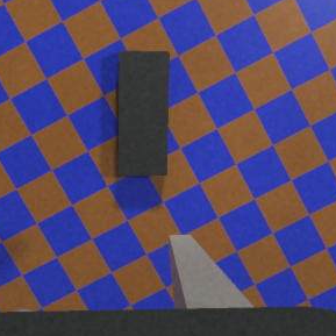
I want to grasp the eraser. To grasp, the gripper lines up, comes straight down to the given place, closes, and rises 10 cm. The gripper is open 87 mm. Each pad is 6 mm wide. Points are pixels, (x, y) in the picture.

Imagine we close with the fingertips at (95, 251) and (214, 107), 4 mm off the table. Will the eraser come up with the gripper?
No.
